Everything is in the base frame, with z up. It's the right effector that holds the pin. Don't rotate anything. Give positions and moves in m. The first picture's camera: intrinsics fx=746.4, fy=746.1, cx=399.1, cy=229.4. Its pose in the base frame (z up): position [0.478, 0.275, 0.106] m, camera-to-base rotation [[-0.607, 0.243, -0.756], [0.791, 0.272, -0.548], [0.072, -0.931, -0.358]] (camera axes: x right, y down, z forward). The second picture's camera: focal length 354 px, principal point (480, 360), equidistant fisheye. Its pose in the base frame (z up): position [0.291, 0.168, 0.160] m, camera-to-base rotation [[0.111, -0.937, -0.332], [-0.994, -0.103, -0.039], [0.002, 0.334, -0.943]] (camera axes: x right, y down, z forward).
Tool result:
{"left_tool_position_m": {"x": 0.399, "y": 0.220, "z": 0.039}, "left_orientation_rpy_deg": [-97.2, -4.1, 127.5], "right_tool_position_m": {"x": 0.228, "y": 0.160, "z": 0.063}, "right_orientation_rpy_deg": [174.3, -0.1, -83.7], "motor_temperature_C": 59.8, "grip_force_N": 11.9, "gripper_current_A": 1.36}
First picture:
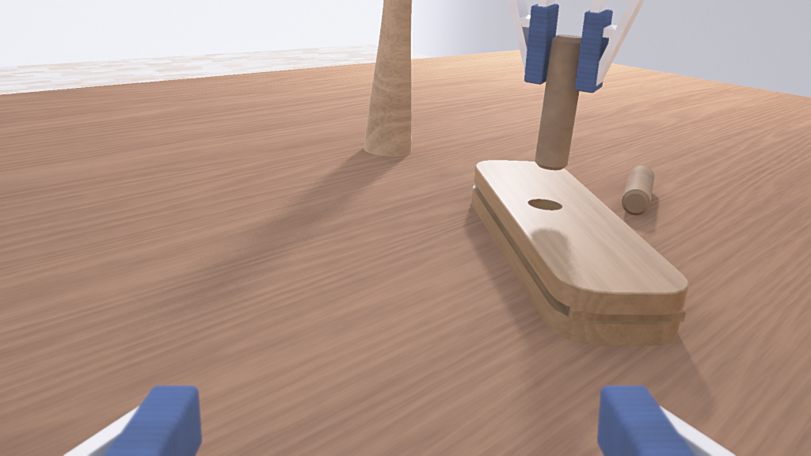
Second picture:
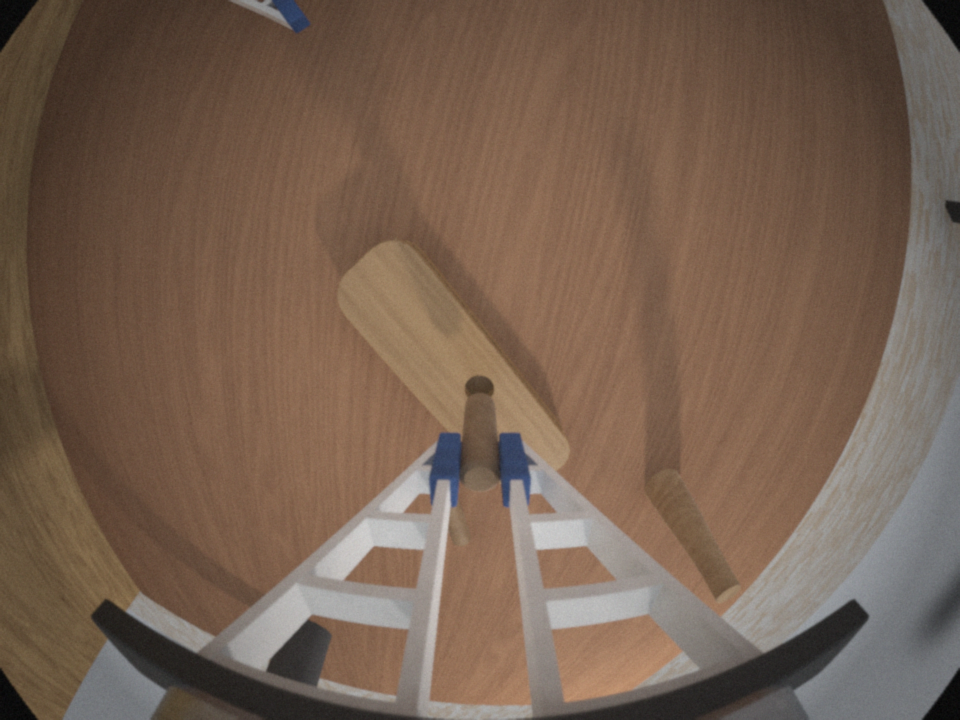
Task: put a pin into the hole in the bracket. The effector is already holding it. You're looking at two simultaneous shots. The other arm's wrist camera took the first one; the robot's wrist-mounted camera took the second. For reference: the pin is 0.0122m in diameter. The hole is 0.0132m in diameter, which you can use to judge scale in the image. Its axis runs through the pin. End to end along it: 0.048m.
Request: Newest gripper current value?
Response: 1.36 A

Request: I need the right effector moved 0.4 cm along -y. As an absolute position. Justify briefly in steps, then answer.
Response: Now at {"x": 0.228, "y": 0.160, "z": 0.063}
Move by {"x": 0.000, "y": -0.004, "z": 0.000}
x: 0.228 + 0.000 = 0.228
y: 0.160 - 0.004 = 0.156
z: 0.063 + 0.000 = 0.063
Final answer: {"x": 0.228, "y": 0.156, "z": 0.063}
